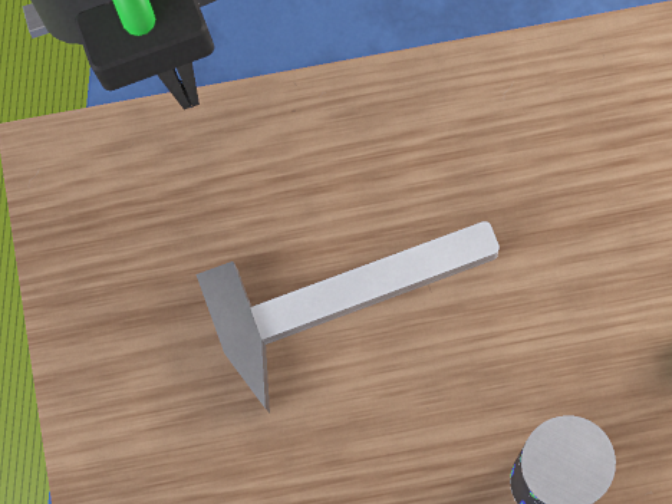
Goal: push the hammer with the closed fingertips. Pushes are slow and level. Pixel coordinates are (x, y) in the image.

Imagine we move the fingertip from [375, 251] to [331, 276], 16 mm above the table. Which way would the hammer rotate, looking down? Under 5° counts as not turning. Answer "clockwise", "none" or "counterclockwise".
none
